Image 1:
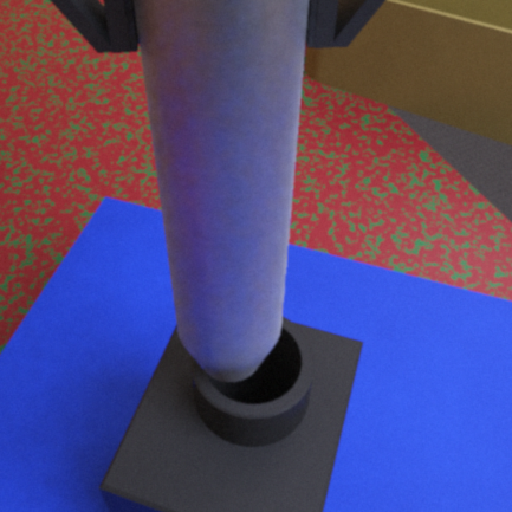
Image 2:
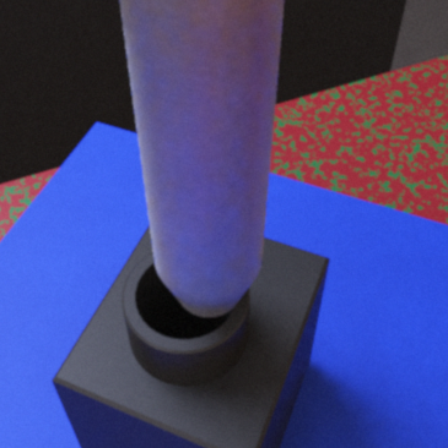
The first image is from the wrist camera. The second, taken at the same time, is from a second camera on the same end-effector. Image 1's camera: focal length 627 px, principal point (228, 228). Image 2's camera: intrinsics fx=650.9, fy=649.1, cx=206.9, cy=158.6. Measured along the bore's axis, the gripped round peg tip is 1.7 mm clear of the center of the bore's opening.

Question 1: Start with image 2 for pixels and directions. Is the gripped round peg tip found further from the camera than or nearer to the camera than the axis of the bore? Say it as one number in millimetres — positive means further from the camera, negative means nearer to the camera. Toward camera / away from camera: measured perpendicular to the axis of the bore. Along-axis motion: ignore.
-0.4
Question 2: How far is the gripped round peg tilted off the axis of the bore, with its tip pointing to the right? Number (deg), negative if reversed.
0
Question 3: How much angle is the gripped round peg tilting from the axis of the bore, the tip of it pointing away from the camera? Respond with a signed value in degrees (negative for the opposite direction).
1
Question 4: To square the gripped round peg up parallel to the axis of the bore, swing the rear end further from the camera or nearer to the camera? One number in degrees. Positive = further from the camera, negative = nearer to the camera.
1
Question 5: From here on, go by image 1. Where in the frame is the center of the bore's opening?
(252, 358)
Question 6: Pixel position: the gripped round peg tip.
(229, 354)
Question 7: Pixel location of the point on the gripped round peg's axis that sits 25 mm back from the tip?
(227, 266)
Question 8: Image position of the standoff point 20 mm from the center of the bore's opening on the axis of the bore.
(255, 294)
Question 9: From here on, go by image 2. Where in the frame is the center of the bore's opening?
(185, 293)
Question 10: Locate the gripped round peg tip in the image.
(209, 288)
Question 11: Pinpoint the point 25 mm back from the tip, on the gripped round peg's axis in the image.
(206, 197)
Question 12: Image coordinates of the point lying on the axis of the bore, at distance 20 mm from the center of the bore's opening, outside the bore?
(179, 222)
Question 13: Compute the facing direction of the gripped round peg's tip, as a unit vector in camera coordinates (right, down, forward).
[0.01, 0.68, 0.73]
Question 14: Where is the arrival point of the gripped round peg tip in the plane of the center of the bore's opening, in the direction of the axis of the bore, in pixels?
(209, 294)
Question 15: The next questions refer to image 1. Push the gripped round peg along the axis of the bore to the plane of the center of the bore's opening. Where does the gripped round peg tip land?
(229, 359)
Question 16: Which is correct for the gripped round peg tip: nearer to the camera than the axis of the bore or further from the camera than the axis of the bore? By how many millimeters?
Nearer, 0.2 mm
